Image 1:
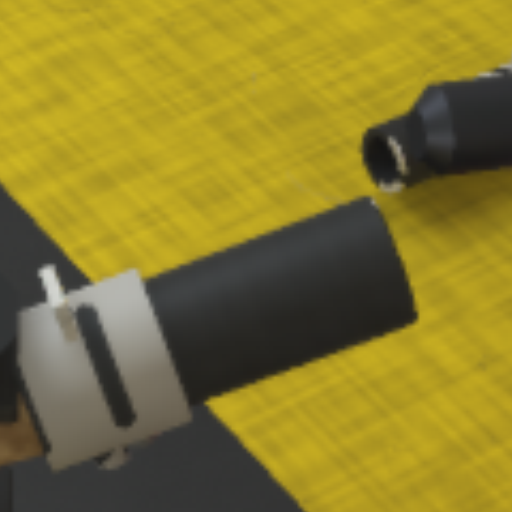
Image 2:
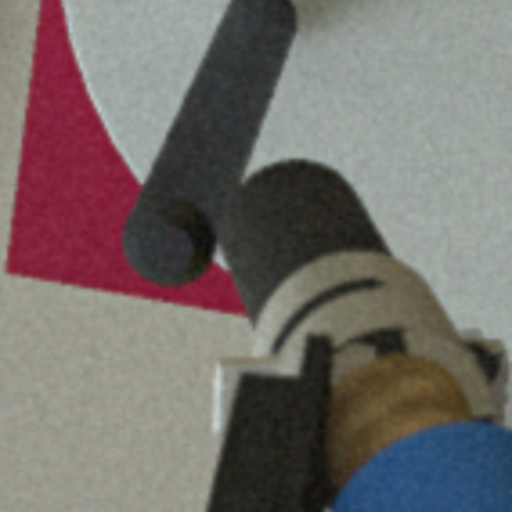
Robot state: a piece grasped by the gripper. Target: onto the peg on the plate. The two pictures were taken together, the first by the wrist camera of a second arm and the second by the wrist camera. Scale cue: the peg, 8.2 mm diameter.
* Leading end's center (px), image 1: [393, 258]
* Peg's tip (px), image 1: [415, 133]
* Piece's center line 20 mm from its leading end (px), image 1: [181, 338]
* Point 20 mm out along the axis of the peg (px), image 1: [193, 161]
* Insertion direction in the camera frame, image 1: [0.99, -0.14, 0.10]
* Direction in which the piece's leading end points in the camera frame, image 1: [0.93, -0.35, -0.13]
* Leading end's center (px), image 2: [290, 226]
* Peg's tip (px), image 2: [165, 249]
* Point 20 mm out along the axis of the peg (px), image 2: [123, 351]
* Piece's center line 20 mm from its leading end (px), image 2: [344, 333]
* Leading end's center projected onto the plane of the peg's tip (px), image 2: [293, 217]
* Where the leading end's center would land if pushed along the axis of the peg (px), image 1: [414, 255]

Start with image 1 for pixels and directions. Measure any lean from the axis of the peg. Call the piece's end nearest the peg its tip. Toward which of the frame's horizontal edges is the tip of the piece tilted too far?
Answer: Toward the top edge

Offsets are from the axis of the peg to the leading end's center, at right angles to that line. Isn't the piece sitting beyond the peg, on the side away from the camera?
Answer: Yes

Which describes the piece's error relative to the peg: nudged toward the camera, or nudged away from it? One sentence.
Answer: It's nudged away from the camera.

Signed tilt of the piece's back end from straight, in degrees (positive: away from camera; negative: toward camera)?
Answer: +13°
